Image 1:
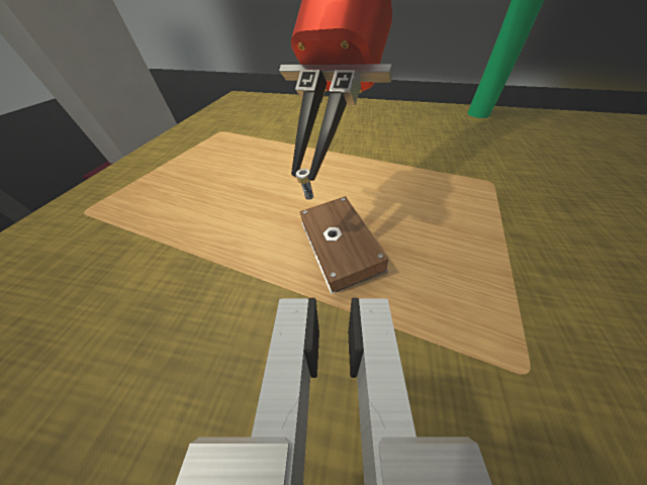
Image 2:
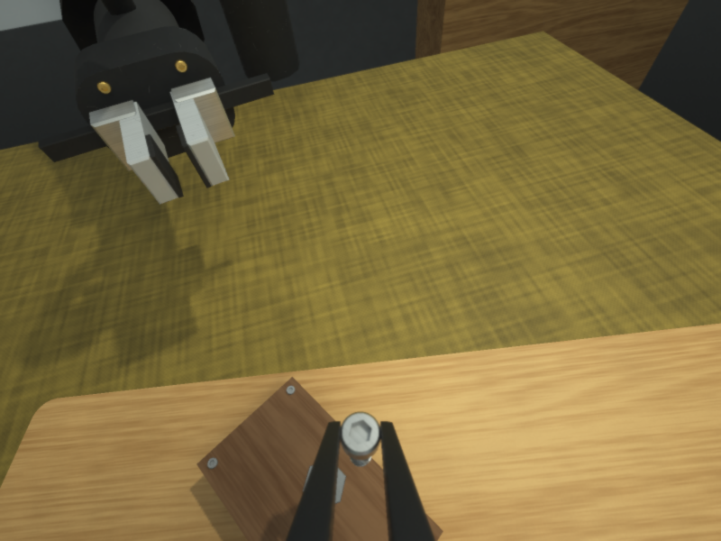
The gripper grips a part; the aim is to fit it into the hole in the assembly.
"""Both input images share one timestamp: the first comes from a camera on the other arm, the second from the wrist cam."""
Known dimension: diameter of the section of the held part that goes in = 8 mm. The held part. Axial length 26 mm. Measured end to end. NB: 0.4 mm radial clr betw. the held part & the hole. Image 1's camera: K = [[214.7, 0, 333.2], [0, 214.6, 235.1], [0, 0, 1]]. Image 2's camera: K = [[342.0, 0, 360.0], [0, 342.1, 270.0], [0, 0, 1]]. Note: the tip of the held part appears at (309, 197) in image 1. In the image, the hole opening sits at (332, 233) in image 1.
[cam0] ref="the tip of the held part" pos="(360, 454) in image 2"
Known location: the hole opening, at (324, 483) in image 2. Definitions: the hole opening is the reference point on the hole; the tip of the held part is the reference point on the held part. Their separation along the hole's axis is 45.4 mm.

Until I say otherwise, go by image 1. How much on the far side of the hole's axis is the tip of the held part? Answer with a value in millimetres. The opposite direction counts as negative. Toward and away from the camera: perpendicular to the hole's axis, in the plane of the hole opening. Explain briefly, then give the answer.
Tip at (309, 197), hole at (332, 233)
Gap along the axis ≈ 45.4 mm
Pushed straight in, it lands at (317, 230)
Its miss has a component of 5.8 px away from the camera
Scale that way ≈ 0.72 px/mm
Offset = 5.8 / 0.72 = 8.1 mm
=> +8.1
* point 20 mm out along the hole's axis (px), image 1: (330, 220)
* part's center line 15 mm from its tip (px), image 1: (305, 183)
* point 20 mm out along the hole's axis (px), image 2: (319, 474)
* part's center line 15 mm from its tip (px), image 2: (360, 442)
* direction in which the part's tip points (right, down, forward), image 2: [0.00, 0.66, 0.75]
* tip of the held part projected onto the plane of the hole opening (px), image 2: (361, 477)
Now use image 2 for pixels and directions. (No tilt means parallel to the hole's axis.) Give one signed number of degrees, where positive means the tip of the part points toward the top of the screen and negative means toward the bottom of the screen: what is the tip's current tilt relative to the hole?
-2
